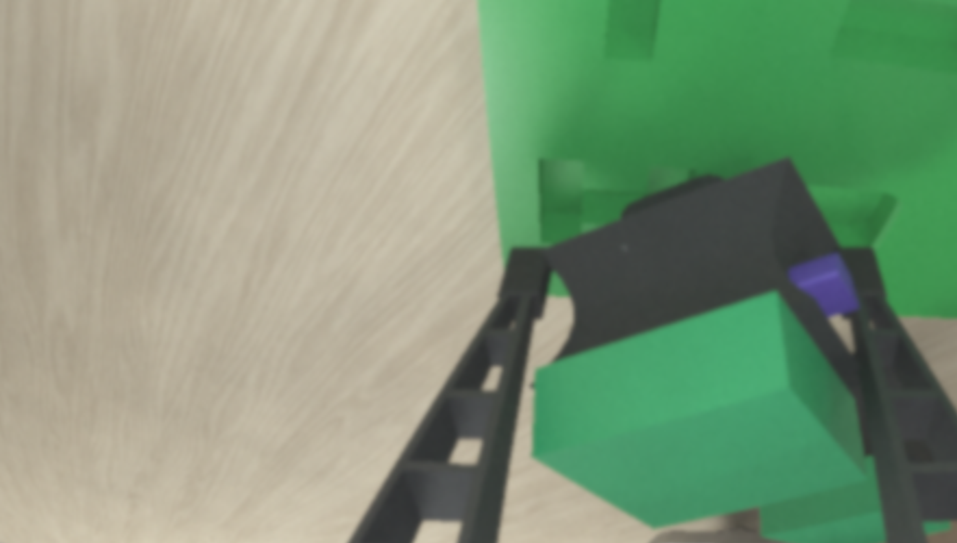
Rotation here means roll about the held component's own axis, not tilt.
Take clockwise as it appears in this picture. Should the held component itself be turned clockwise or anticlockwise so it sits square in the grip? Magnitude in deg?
26° clockwise
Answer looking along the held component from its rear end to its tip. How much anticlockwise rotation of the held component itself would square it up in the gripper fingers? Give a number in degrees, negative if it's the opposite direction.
-26
